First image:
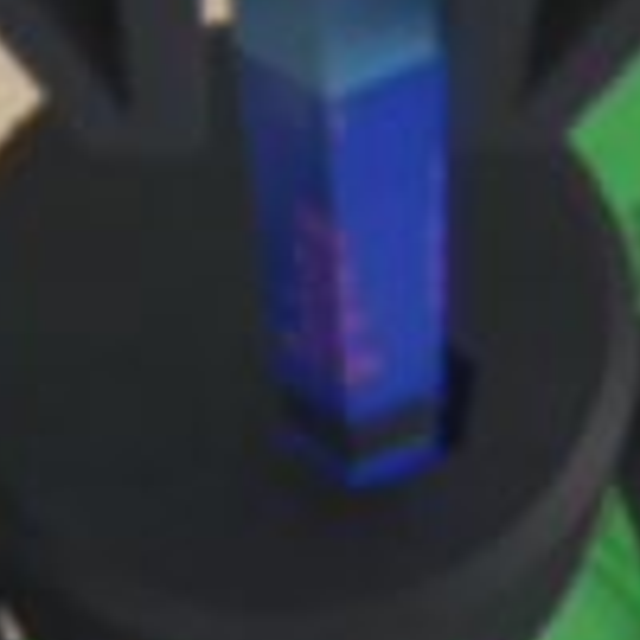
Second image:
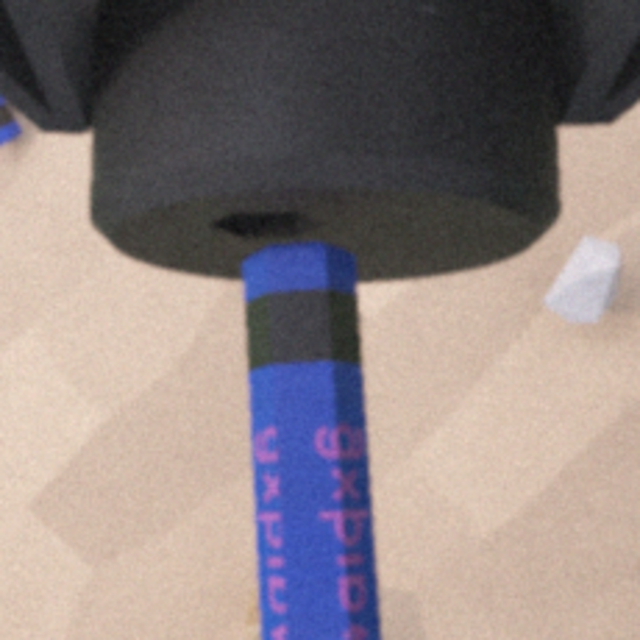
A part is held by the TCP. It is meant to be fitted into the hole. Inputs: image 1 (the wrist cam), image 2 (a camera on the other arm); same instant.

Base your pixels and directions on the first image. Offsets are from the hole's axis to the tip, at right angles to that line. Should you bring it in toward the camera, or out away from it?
Out away from it
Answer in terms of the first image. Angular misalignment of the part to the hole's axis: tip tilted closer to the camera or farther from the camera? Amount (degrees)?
1.5 degrees farther
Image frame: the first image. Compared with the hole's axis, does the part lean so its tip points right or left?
right
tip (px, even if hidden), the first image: x=362, y=411
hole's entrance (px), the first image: x=393, y=393
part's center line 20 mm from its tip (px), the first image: x=352, y=242
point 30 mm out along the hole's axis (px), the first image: x=424, y=107
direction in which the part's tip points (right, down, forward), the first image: [0.17, 0.34, 0.92]
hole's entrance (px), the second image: x=267, y=225
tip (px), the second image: x=298, y=253
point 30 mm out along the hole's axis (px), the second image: x=265, y=611
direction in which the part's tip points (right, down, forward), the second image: [-0.04, -0.98, 0.19]
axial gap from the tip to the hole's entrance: 2.7 mm
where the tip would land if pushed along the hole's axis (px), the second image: x=298, y=220
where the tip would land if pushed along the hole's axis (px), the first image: x=361, y=431
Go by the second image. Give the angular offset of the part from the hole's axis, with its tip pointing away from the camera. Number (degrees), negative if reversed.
0.1
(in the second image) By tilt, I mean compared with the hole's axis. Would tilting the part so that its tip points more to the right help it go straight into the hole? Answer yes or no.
yes
